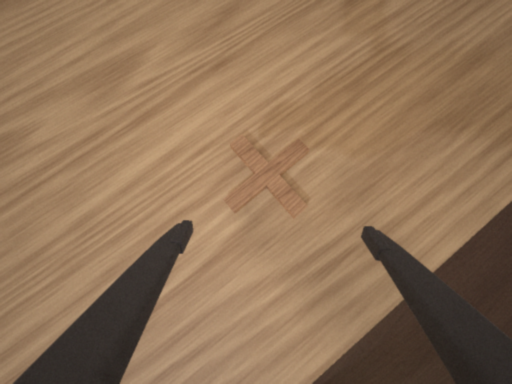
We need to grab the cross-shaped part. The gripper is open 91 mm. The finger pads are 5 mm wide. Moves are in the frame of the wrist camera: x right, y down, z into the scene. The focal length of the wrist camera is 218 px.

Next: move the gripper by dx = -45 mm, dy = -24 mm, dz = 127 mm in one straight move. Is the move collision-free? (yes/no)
no

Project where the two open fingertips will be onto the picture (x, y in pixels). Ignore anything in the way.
(186, 187) and (266, 189)

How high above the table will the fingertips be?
-16 mm

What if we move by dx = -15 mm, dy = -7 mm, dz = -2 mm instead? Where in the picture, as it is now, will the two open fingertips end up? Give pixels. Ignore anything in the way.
(164, 213) and (336, 219)

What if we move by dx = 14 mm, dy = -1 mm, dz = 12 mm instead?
(223, 220) and (375, 225)

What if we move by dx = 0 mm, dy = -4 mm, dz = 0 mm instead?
(193, 218) and (361, 224)
